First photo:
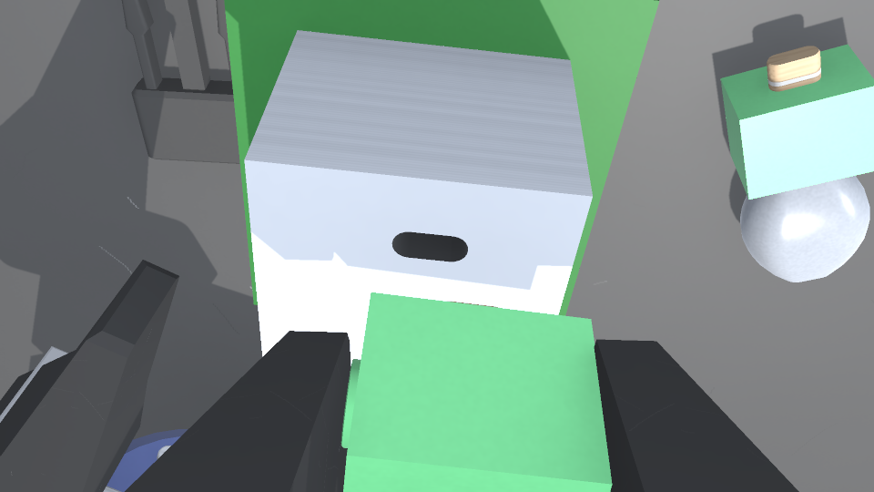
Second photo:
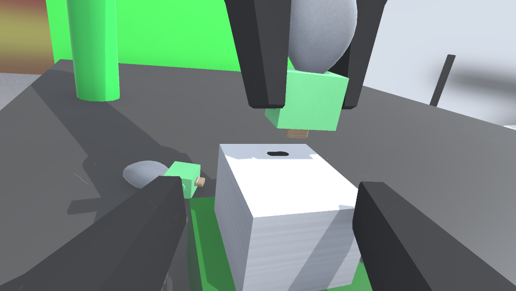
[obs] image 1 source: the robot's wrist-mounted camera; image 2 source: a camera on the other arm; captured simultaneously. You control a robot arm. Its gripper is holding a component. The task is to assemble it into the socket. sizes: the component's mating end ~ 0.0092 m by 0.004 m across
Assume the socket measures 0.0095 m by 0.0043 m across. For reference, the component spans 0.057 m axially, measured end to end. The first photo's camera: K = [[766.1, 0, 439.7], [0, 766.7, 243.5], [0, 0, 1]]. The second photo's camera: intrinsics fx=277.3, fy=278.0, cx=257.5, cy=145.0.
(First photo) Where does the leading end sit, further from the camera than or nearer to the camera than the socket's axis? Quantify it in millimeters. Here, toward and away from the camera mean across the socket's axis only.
2.7 mm further
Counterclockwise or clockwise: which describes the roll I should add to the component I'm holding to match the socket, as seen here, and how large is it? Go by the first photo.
Counterclockwise, 2.3°.
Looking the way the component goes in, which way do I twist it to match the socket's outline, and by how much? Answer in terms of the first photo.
Counterclockwise, 2.3°
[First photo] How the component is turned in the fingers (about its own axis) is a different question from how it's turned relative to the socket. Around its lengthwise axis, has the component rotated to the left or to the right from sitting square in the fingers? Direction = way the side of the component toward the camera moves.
right
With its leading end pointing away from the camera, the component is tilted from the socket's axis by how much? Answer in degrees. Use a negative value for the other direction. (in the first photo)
-0.5
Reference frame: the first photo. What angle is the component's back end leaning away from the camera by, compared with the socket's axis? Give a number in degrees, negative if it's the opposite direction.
0.5
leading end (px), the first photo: (470, 314)
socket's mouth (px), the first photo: (430, 247)
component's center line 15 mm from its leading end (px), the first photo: (469, 421)
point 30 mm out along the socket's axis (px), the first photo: (412, 456)
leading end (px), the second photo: (296, 136)
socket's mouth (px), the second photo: (278, 153)
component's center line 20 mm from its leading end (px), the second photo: (306, 86)
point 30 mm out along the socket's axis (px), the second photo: (290, 79)
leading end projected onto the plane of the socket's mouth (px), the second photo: (292, 155)
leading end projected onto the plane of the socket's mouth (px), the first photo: (472, 265)
